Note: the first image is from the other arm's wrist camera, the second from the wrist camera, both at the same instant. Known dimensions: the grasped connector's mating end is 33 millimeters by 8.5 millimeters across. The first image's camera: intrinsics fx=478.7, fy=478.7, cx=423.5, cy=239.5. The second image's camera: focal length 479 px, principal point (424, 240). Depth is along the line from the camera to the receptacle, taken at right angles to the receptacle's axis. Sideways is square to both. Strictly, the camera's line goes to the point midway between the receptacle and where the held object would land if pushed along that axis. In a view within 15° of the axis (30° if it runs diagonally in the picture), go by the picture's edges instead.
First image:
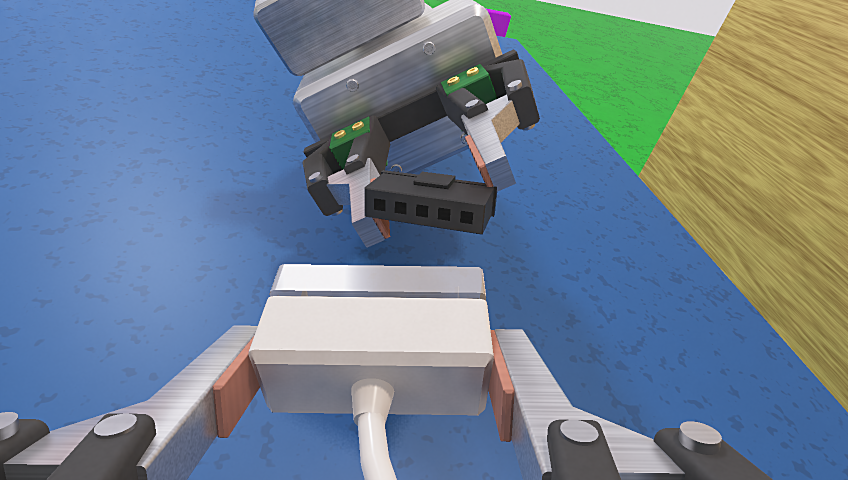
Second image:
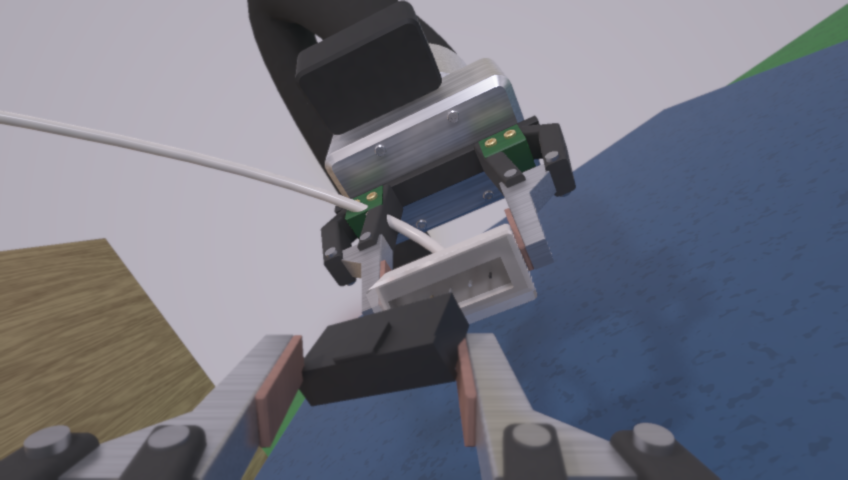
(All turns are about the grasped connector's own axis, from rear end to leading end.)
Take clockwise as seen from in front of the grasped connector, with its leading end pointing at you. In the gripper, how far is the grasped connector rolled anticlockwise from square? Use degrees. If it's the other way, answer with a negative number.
-28
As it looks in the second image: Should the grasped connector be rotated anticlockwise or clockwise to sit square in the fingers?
clockwise
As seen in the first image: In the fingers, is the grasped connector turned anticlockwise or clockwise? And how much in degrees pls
28 degrees clockwise
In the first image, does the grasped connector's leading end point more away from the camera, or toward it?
toward
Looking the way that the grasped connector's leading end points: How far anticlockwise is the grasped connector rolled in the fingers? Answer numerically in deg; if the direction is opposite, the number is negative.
28
